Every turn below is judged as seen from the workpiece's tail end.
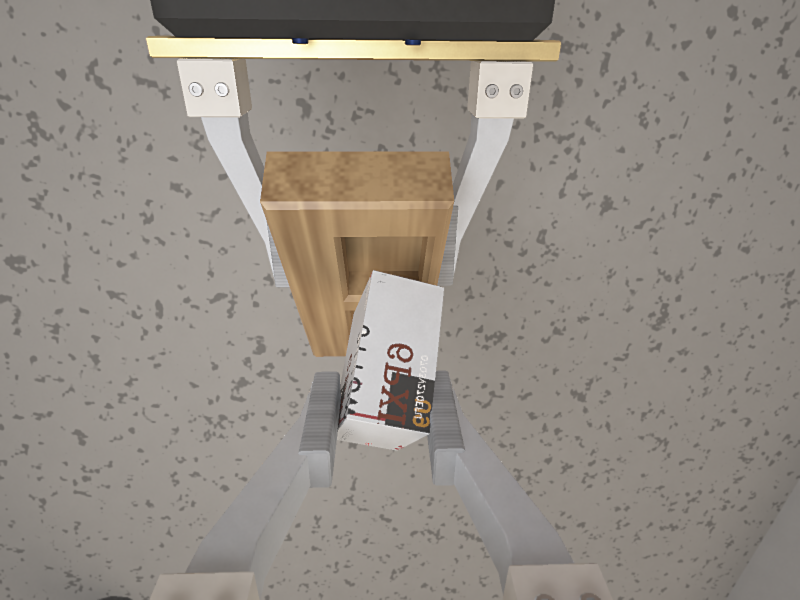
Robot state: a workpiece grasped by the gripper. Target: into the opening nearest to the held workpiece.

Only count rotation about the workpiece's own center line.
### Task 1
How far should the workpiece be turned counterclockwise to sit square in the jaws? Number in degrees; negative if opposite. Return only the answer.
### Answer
12.9
